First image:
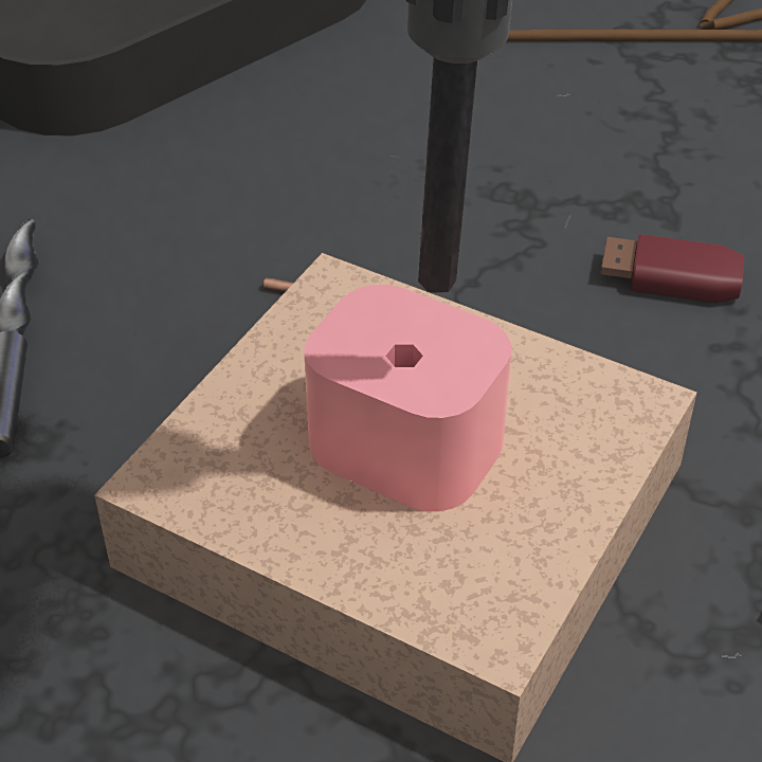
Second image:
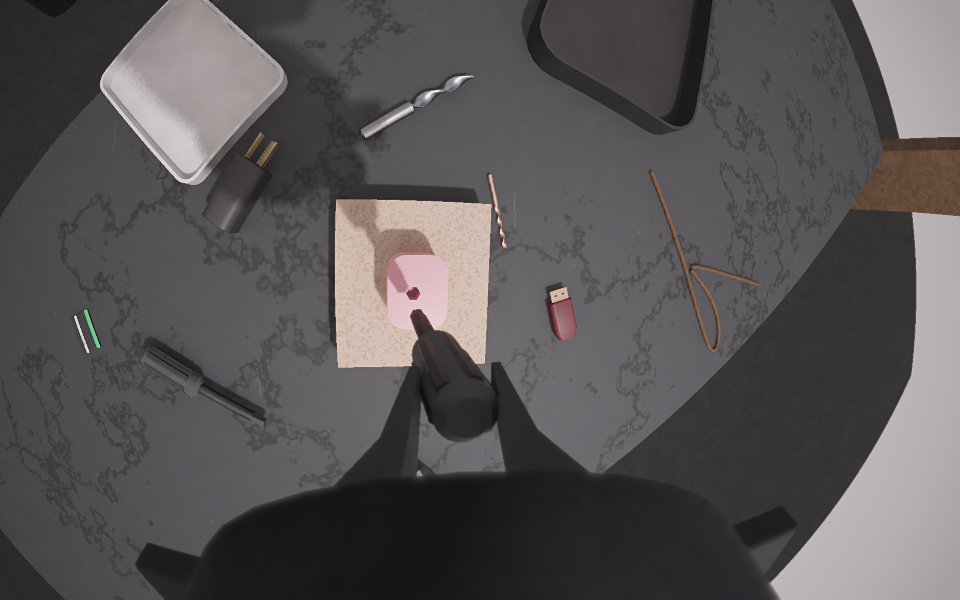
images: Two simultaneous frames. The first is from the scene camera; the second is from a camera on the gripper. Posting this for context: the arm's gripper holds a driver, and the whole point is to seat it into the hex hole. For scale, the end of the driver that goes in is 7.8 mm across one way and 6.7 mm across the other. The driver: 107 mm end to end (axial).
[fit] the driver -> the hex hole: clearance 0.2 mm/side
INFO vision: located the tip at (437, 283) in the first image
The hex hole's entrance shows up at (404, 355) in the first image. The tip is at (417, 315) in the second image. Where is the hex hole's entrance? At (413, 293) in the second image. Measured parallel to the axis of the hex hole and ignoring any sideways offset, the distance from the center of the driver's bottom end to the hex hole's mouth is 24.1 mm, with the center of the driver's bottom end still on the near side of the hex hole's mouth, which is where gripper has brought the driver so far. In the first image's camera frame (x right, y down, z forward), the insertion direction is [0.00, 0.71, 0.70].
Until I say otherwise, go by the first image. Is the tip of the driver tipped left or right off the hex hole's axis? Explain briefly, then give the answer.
Tip at (437, 283)
50 mm back along its center line: (454, 69)
If it were straight, that would be at (444, 68)
The difference has a component of 9.9 px right
At about 5.66 px/mm, that's 9.9 / 5.66 = 1.7 mm
Its tail end leans asin(1.7 / 50) = 2° that way, so its tip points left
So: Left

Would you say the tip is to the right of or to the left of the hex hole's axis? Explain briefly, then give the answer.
Tip at (437, 283), hex hole at (404, 355)
Gap along the axis ≈ 24.1 mm
Pushed straight in, it lands at (433, 368)
Its miss has a component of 29.9 px right
Scale that way ≈ 4.65 px/mm
Offset = 29.9 / 4.65 = 6.4 mm
So: Right

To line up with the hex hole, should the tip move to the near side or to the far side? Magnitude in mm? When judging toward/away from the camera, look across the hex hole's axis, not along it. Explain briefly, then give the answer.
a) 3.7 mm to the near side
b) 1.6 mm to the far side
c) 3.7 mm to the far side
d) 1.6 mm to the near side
Tip at (437, 283), hex hole at (404, 355)
Gap along the axis ≈ 24.1 mm
Pushed straight in, it lands at (433, 368)
Its miss has a component of 11.8 px to the near side
Scale that way ≈ 3.23 px/mm
Offset = 11.8 / 3.23 = 3.7 mm
So: c

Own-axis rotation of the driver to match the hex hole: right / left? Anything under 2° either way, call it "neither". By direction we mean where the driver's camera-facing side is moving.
Left
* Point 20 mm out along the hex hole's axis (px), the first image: (405, 285)
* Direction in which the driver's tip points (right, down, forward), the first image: [-0.03, 0.70, 0.71]
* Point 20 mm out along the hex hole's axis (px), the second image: (417, 299)
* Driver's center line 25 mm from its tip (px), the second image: (423, 329)
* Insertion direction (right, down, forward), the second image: [-0.26, -0.16, 0.95]
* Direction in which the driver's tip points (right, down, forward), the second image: [-0.27, -0.20, 0.94]
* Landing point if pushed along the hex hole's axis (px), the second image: (412, 306)

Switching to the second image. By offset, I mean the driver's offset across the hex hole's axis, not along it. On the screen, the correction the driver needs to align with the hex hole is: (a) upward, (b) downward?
(a) upward

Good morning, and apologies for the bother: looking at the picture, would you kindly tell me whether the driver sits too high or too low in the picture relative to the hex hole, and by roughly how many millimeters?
Too low, by 7.4 mm
